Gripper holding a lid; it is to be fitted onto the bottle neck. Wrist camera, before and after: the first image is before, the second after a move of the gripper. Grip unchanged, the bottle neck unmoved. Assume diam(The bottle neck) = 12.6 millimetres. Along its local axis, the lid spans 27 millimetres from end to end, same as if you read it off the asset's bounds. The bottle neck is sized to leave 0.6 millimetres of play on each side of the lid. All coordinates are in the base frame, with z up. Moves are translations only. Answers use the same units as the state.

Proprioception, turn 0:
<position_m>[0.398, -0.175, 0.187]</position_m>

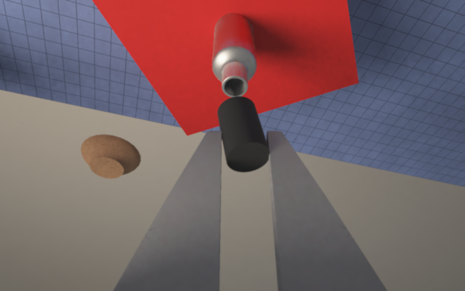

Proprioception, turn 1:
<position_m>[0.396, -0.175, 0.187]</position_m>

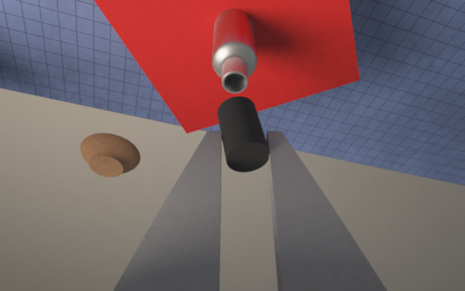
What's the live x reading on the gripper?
0.396
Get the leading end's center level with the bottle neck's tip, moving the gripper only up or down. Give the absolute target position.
[0.396, -0.175, 0.167]
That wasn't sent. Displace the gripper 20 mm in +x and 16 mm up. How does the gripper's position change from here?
[0.020, 0.000, 0.016]
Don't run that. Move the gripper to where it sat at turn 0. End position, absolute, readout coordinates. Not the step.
[0.398, -0.175, 0.187]
